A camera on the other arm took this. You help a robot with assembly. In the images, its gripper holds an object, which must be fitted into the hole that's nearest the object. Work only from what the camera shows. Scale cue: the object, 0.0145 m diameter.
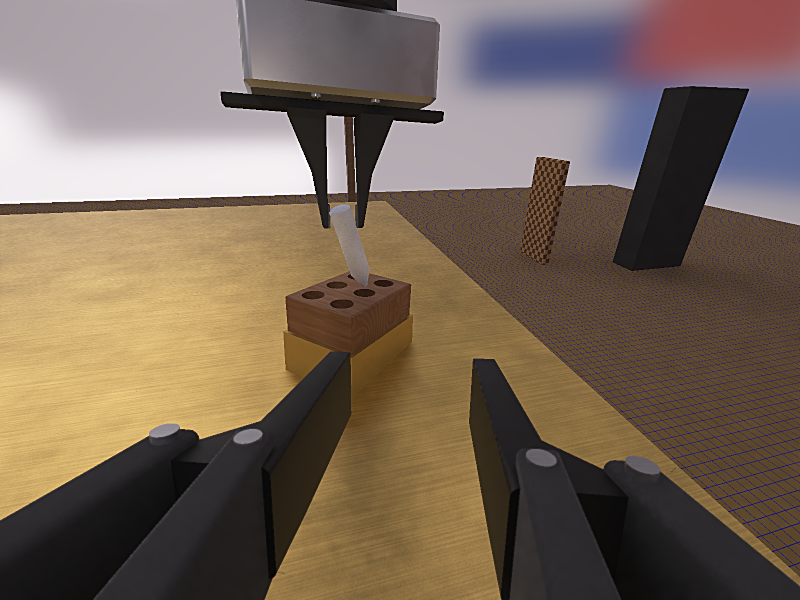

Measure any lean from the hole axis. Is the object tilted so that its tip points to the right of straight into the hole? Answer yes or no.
yes
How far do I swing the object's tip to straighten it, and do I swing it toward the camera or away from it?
13.4°, toward the camera
